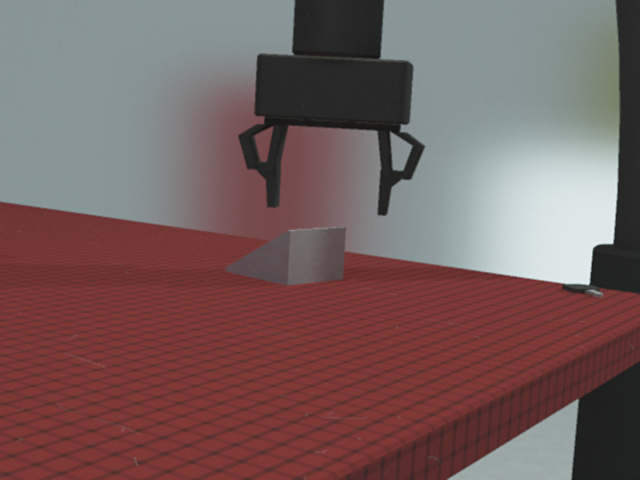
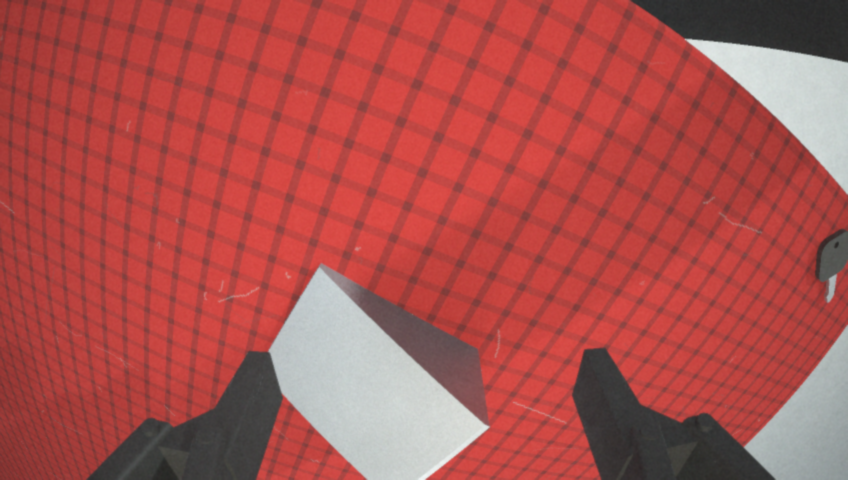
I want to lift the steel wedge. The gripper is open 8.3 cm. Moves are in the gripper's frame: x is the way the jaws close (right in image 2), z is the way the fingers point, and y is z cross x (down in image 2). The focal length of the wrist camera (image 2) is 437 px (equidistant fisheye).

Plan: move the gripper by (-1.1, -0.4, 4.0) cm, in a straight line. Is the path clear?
Yes.

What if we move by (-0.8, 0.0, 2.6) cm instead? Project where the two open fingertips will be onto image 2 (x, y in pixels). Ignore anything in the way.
(275, 321) and (532, 321)
